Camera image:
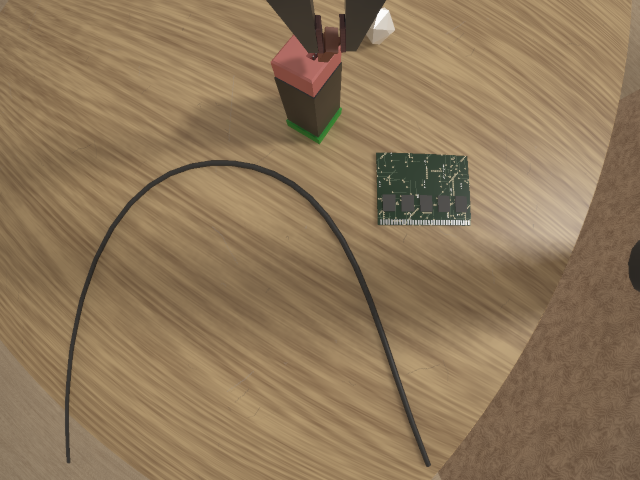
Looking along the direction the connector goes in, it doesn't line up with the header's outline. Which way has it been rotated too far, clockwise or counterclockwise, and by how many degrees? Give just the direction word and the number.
counterclockwise 35
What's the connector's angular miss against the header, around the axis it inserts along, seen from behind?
35 degrees counterclockwise
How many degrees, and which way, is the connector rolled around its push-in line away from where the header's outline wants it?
35° counterclockwise.
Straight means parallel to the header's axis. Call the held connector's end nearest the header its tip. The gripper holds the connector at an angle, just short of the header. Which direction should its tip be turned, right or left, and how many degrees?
Right, 13 degrees
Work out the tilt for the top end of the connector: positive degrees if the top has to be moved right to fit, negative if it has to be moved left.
-13°
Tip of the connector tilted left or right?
Left
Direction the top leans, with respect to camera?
Toward the camera.
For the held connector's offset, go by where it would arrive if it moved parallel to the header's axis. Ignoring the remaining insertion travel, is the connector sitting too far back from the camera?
No.
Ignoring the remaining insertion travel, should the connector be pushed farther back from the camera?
Yes.
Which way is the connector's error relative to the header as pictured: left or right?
Right
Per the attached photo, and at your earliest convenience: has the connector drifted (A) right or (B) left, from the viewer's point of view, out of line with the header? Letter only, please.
A
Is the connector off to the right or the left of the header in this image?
The right
